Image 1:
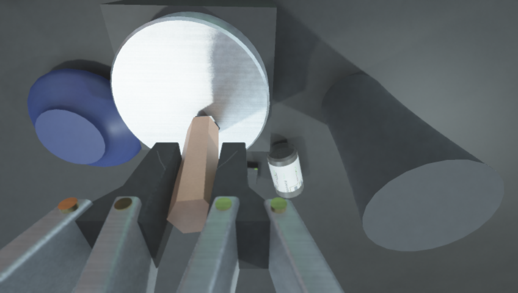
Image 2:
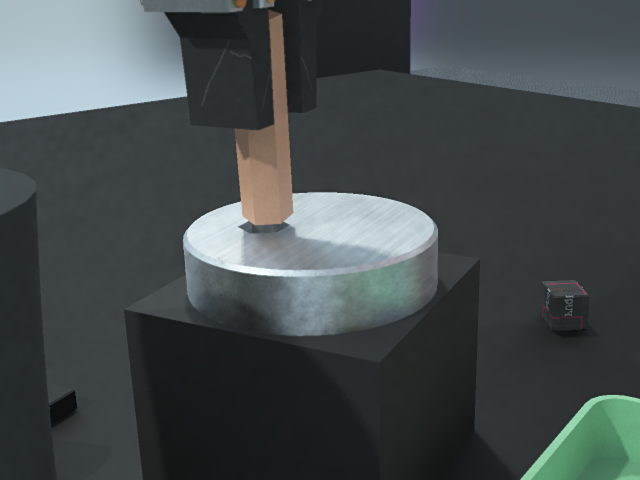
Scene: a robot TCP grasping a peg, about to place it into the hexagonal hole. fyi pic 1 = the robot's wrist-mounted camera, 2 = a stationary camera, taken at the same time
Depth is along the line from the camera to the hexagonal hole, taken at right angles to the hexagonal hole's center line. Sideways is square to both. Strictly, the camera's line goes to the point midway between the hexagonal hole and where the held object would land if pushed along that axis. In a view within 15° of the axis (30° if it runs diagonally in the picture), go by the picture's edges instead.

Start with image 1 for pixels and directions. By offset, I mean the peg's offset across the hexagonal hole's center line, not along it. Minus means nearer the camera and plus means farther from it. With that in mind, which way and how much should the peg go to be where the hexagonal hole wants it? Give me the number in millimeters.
+1.6 mm
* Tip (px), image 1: (203, 128)

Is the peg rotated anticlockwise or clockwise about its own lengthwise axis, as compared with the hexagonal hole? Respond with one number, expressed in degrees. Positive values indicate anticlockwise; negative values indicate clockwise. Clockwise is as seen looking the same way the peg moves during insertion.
1

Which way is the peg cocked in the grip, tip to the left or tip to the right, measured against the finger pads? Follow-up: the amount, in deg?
Left, 8 degrees
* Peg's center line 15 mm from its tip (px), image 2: (264, 171)
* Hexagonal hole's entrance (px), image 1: (204, 127)
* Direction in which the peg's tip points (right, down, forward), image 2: [0.04, 0.89, 0.46]
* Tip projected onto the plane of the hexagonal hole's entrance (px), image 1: (204, 125)
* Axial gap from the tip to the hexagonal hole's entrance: 4.0 mm
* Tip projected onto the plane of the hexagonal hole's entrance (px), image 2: (268, 226)
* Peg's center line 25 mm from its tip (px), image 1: (200, 153)
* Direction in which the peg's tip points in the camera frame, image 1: [-0.14, -0.50, 0.85]

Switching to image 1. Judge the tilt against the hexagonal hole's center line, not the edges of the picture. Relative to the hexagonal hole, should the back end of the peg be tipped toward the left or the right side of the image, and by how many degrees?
Toward the left side, 6 degrees

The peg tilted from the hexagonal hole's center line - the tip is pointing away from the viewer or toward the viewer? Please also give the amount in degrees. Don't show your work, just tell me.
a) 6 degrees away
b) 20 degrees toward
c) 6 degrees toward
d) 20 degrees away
a
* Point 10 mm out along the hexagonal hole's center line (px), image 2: (262, 195)
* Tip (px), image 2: (267, 214)
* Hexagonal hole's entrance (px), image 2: (263, 225)
